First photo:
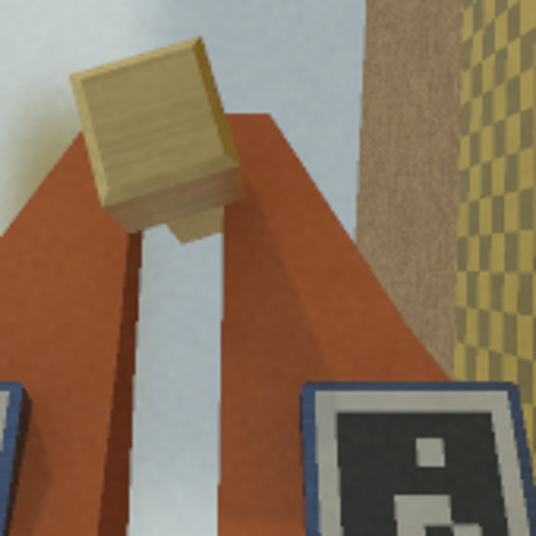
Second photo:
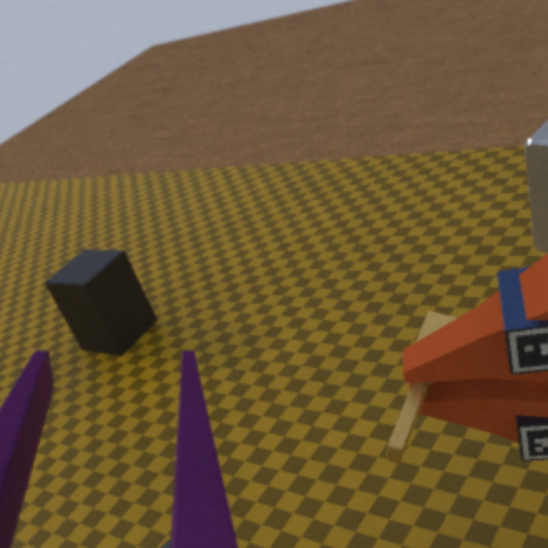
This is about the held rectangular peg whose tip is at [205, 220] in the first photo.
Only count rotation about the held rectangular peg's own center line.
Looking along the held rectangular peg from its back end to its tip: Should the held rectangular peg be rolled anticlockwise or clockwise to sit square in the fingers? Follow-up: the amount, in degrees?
17° clockwise

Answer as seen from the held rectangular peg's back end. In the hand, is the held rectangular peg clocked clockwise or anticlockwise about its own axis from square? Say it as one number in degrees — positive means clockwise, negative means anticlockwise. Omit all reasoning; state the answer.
-17
